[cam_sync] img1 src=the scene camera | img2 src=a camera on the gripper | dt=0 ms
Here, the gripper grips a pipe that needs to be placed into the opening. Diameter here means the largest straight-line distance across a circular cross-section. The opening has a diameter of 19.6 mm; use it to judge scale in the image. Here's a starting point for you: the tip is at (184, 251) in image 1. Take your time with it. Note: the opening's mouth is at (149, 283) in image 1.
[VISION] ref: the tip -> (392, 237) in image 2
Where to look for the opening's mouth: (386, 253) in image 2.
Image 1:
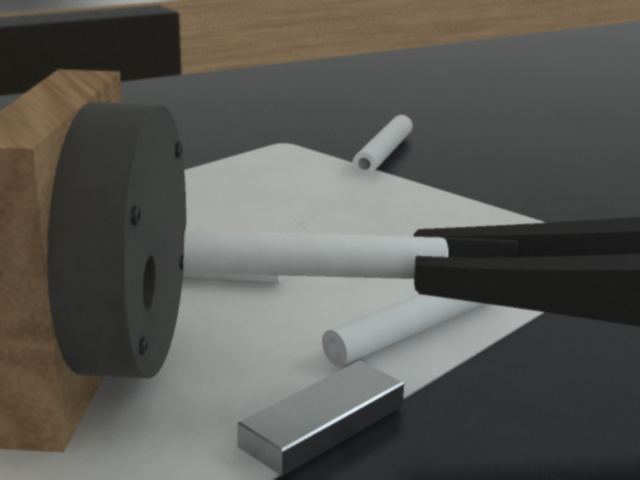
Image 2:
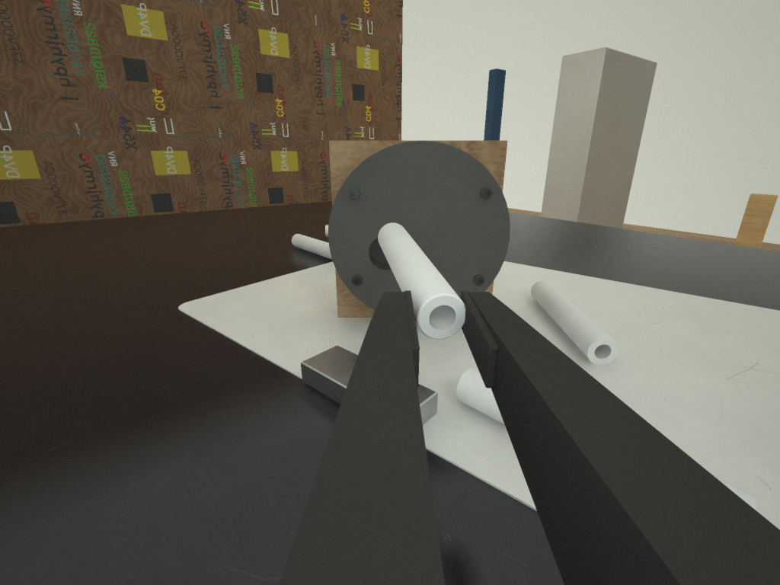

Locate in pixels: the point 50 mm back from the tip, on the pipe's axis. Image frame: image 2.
(412, 269)
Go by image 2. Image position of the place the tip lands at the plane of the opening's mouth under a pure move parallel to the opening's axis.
(392, 232)
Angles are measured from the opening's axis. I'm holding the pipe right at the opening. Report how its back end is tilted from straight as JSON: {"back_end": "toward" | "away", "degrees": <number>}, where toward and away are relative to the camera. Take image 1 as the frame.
{"back_end": "away", "degrees": 9.2}
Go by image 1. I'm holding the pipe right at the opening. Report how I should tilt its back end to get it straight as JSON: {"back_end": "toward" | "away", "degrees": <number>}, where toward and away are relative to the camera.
{"back_end": "toward", "degrees": 9.2}
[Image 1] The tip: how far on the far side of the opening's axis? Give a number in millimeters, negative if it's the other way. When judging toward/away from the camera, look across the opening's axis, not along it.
-2
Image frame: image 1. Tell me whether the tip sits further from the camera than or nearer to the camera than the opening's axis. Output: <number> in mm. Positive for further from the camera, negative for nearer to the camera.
-2
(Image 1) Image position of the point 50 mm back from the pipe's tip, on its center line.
(325, 255)
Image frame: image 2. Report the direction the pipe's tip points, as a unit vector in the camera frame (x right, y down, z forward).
[-0.15, -0.39, 0.91]
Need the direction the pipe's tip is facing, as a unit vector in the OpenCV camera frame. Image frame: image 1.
[-0.99, -0.03, -0.11]
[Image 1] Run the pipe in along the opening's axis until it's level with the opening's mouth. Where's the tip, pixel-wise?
(150, 249)
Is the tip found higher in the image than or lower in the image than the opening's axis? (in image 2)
higher
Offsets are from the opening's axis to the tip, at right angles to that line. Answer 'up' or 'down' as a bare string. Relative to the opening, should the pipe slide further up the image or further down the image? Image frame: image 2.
down
